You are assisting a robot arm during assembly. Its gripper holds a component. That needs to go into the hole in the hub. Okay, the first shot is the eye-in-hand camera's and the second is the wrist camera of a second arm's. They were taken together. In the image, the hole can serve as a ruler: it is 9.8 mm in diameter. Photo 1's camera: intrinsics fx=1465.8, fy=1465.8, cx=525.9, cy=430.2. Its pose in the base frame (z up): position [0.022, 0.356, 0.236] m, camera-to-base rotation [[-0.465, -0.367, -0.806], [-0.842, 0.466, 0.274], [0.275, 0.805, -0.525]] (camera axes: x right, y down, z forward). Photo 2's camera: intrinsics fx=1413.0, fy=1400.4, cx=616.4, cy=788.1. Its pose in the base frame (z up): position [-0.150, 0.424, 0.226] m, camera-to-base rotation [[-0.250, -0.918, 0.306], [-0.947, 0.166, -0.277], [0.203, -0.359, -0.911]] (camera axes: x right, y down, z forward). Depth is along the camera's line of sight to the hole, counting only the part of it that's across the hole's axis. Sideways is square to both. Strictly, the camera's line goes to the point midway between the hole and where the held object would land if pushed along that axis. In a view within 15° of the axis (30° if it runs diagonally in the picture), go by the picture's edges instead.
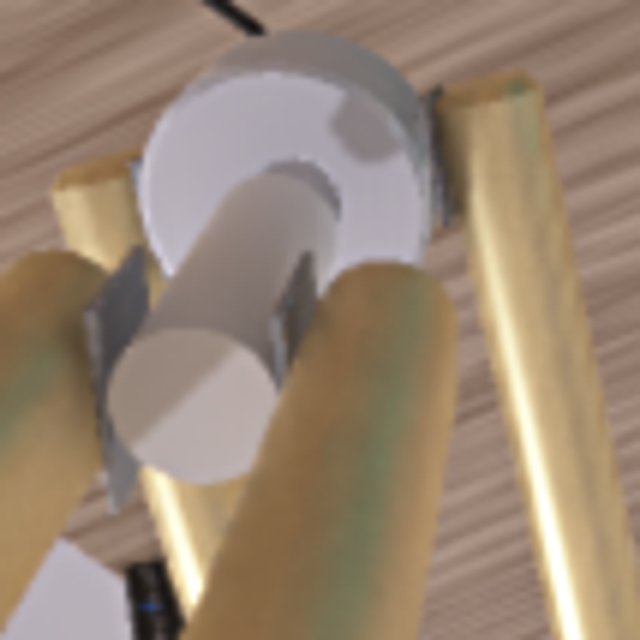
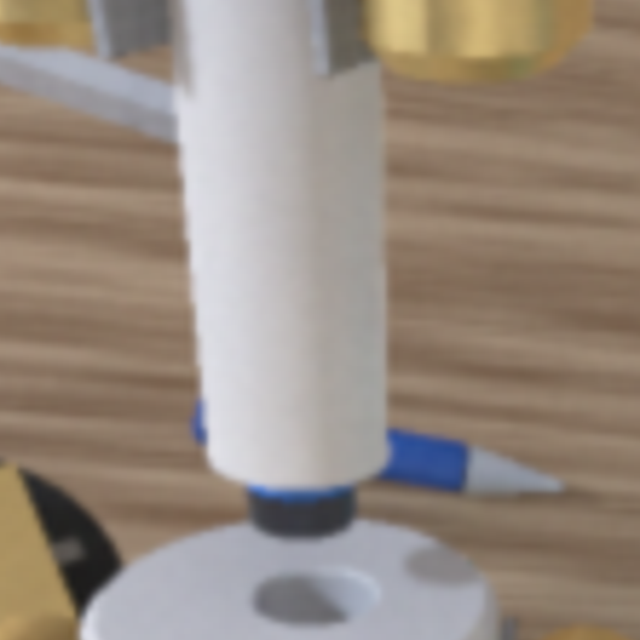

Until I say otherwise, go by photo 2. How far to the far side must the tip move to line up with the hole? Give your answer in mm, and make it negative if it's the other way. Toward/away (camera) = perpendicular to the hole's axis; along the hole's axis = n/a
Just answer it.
-0.3

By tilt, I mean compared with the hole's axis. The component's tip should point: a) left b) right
b
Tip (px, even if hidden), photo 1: (282, 221)
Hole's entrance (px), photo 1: (297, 201)
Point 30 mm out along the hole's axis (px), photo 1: (245, 302)
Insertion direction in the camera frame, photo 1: [0.03, -0.46, 0.89]
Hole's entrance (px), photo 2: (315, 595)
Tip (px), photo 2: (302, 519)
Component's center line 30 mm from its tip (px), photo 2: (281, 120)
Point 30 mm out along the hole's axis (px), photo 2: (275, 226)
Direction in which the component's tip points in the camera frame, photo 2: [-0.08, 0.82, 0.56]
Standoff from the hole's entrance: 6.9 mm
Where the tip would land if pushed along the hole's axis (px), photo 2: (311, 594)
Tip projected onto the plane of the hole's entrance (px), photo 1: (293, 200)
